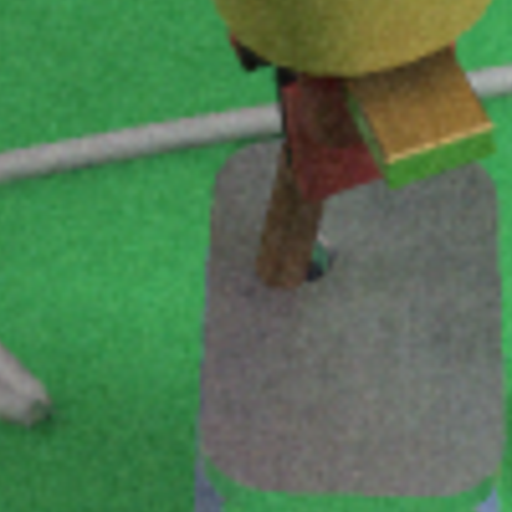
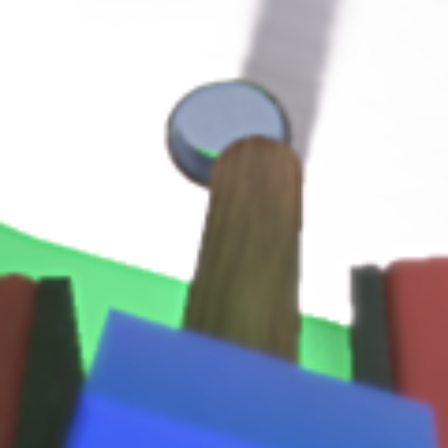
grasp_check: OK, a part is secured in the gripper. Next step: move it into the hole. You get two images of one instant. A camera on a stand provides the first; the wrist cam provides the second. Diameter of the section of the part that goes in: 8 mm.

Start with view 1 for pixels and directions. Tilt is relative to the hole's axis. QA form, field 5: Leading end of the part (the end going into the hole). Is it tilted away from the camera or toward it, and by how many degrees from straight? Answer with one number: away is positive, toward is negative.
-4°
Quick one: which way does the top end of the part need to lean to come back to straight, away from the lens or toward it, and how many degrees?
Toward the lens, 4°
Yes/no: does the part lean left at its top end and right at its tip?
no
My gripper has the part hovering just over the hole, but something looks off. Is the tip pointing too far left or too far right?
Too far left.
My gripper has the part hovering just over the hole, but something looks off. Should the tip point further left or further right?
Further right.
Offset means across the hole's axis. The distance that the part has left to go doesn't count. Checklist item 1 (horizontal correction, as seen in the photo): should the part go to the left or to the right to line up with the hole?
Right
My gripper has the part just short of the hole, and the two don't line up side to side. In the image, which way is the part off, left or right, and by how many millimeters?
Left, 2.6 mm
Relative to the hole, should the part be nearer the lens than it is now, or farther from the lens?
Farther
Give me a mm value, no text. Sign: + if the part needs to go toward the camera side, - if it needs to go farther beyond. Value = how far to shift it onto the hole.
-3.6
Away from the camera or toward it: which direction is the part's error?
Toward the camera.
